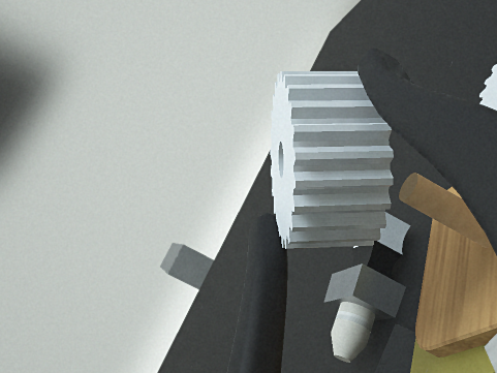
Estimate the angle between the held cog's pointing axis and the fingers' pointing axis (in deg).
83°

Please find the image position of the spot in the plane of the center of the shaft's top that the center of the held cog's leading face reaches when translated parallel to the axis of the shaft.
[408, 182]

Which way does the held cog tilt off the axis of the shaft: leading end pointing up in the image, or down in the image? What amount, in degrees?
Up, 30°

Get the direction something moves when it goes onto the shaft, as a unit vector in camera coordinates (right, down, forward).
[0.86, 0.48, 0.14]

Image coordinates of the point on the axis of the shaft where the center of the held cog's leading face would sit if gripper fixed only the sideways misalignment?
[363, 161]

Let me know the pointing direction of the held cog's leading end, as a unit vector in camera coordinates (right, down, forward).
[0.99, -0.02, 0.13]

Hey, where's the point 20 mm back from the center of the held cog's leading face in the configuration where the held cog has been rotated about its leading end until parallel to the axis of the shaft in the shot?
[296, 119]

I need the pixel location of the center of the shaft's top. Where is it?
[408, 186]

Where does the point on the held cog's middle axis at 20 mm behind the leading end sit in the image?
[286, 159]

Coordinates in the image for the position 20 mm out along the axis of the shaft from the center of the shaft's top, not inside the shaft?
[341, 149]

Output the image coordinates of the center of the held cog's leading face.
[364, 157]
